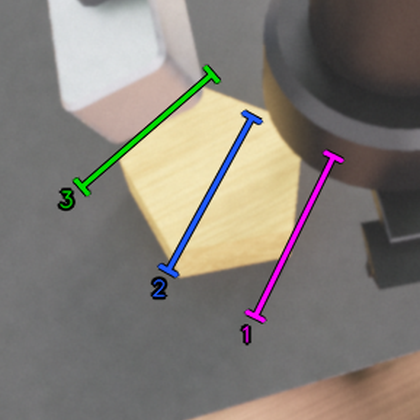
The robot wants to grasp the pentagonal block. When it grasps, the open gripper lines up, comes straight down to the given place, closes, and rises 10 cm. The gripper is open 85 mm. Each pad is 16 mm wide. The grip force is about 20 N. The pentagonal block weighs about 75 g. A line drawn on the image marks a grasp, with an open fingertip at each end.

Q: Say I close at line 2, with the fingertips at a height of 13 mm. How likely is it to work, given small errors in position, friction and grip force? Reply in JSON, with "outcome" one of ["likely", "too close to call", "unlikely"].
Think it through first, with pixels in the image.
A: Open fingertips: (168, 270) and (252, 117)
Way in: clear.
The fingers overlap it by 15 mm from their tips.
Width at the pads: 77 mm
Once gripped, the pads press on it head-on.
Weight: about 75 g
Center of mass: (219, 184), 5 mm horizontally from the middle of where it's gripped
The pads can hold that.
Answer: {"outcome": "likely"}
